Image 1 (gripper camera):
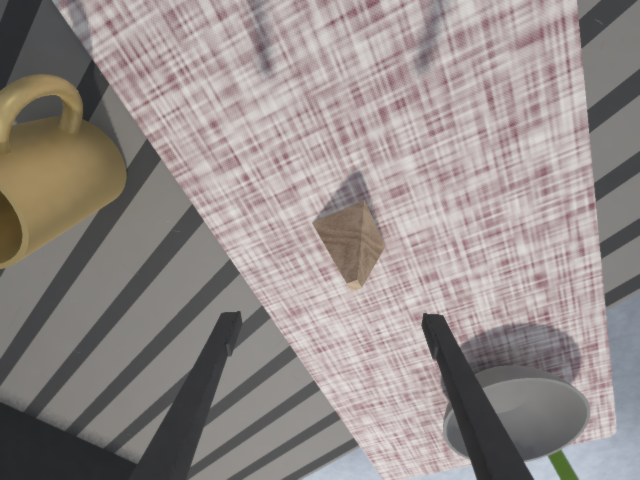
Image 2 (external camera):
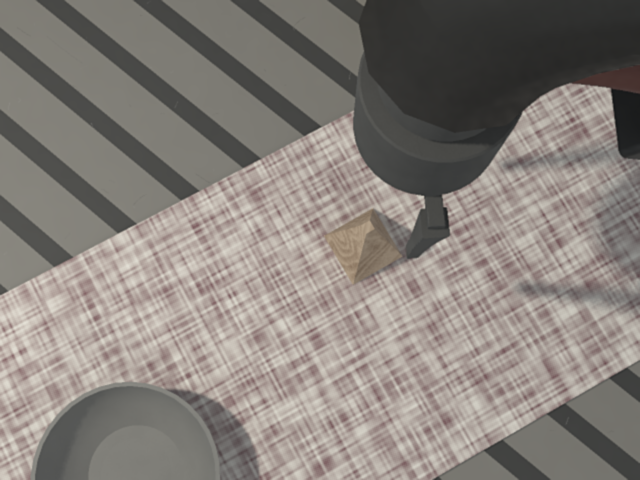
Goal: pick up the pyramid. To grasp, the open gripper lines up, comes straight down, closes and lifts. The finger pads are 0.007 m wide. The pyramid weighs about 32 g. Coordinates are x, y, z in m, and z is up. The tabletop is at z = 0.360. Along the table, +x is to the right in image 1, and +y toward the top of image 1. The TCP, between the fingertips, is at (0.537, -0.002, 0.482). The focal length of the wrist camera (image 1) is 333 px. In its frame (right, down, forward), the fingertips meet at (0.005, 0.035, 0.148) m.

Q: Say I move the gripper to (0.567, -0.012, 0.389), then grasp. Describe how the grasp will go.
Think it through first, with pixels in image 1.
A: Open fingertips: (316, 238) and (430, 239)
Their height above the table: 0.029 m
Way in: clear.
The fingers overlap it by 0.030 m from their tips.
They meet a corner or a slope.
That's too steep for friction to hold.
Answer: It slips out as the fingers close.

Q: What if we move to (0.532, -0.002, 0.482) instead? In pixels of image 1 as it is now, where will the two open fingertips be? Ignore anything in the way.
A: (229, 316) and (409, 318)

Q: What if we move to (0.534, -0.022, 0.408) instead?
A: (266, 265) and (385, 266)

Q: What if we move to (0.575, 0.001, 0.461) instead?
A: (326, 284) and (489, 286)

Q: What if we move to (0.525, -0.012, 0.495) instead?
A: (209, 354) and (397, 357)
